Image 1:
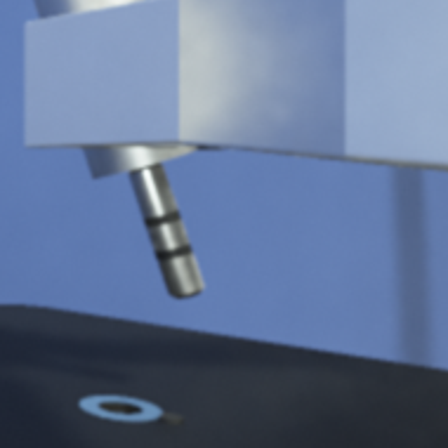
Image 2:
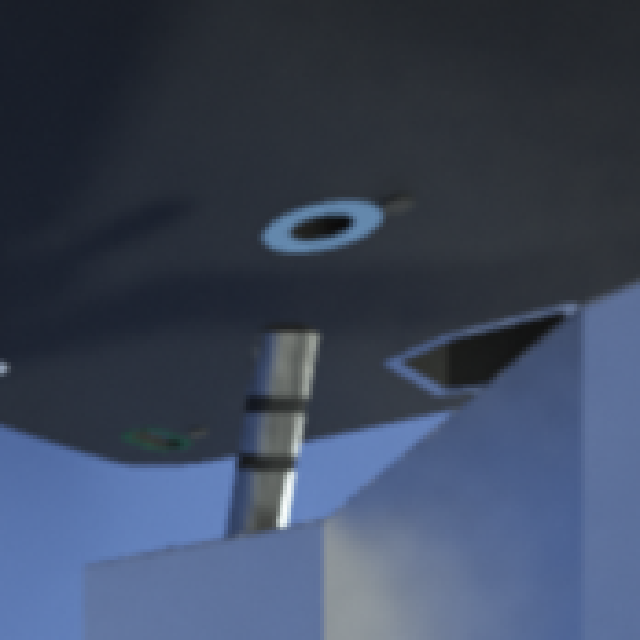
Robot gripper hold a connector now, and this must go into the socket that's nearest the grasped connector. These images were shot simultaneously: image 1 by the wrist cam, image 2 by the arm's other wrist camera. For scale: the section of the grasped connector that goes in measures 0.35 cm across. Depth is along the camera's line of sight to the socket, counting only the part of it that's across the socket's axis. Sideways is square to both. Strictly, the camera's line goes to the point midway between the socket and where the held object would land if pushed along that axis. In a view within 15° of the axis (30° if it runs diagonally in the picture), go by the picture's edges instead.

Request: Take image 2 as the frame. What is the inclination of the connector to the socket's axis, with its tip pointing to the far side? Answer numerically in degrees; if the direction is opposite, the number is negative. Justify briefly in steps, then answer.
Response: If it were straight, the connector would be seen about 70° from end-on
It's seen about 85° from end-on
Its tail end leans 85 - 70 = 15° to the far side, so its tip points to the near side
Answer: -15

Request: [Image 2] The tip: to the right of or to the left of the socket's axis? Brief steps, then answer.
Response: Tip at [288, 325], socket at [321, 227]
Gap along the axis ≈ 10.0 mm
Pushed straight in, it lands at [288, 164]
Its miss has a component of 33.2 px left
Scale that way ≈ 17.28 px/mm
Offset = 33.2 / 17.28 = 1.9 mm
Answer: Left

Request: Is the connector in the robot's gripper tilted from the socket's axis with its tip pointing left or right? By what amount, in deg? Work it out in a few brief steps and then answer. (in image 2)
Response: Tip at [288, 325]
10 mm back along its center line: [261, 491]
If it were straight, that would be at [288, 487]
The difference has a component of 28.9 px left
At about 17.47 px/mm, that's 28.9 / 17.47 = 1.7 mm
Its tail end leans asin(1.7 / 10) = 10° that way, so its tip points right
Answer: Right, 10°

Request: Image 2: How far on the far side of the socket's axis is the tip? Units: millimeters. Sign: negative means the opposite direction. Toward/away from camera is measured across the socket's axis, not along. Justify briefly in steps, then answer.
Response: Image 2: tip at [288, 325], socket at [321, 227]
Image 1: tip at [187, 295], socket at [120, 408]
Let g be the gap along the axis, d the offset away from image 2's camera, and s the offset to the right in image 2
s ≈ -1.9 mm
In image 2 it looks 5.3 mm out along the axis: 0.92 g + 0.39 d = 5.3
In image 1 it looks 6.4 mm across the axis (right is positive): -0.77 d + 0.64 s = 6.4
Solving: g = 10.0 mm, d = -9.9 mm
Answer: -9.9
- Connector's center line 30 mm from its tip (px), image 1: [94, 19]
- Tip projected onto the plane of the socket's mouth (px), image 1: [187, 393]

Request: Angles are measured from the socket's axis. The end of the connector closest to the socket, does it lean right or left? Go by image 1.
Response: It leans right.

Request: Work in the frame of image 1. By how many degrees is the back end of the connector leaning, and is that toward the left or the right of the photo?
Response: 17°, toward the left.
